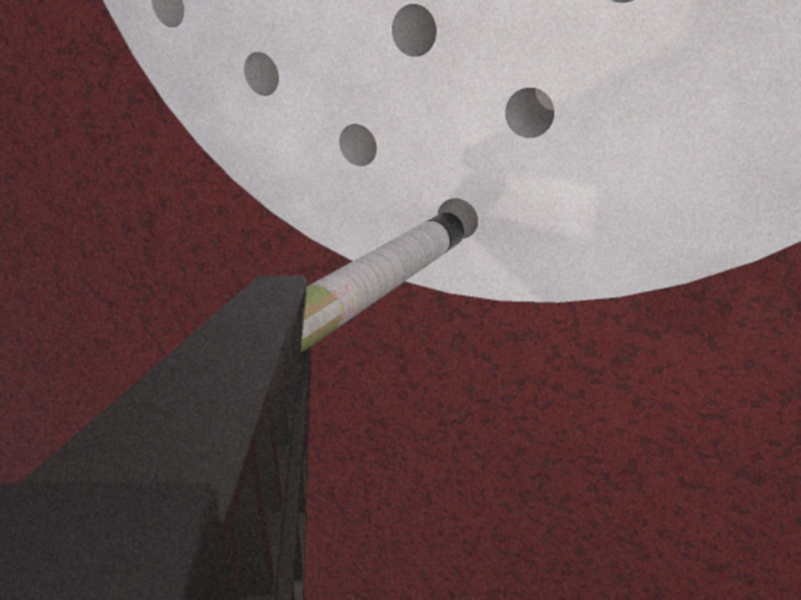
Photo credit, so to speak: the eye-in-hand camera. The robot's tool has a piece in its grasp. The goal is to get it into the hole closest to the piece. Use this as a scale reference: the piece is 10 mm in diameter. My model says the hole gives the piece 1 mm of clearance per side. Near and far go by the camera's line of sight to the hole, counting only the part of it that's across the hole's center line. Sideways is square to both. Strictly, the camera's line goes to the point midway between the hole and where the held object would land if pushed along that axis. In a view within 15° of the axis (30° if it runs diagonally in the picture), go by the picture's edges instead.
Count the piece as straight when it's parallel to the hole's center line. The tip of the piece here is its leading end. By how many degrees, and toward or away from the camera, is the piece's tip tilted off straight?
3 degrees, away from the camera.
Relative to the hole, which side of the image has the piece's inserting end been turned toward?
Right
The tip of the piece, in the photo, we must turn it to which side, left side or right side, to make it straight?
left
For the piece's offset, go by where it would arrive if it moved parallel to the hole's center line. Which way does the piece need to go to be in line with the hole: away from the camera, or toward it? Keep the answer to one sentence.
It needs to go toward the camera.
